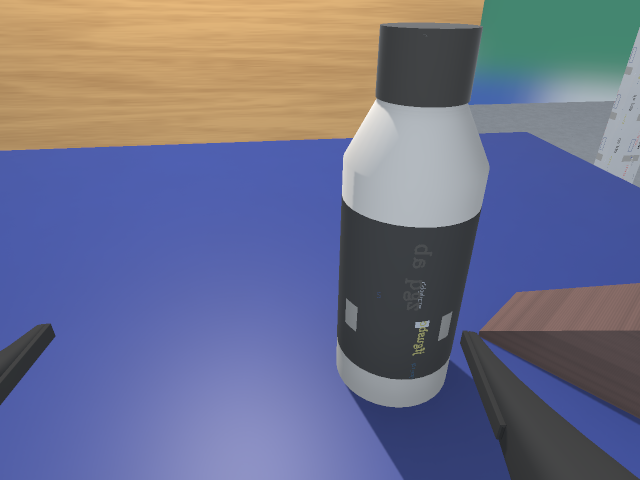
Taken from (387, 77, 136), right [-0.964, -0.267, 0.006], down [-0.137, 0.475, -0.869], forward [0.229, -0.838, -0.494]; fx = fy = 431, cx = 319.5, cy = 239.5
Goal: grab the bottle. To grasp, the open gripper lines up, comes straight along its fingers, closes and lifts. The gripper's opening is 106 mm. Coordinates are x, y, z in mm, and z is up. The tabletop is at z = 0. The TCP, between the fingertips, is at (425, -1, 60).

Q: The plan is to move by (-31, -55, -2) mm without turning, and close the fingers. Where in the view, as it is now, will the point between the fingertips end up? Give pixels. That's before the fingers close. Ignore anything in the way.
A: (400, 251)

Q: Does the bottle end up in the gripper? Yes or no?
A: Yes

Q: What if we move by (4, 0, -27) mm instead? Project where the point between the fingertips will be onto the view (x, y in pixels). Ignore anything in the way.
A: (249, 400)

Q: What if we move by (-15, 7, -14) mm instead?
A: (303, 403)
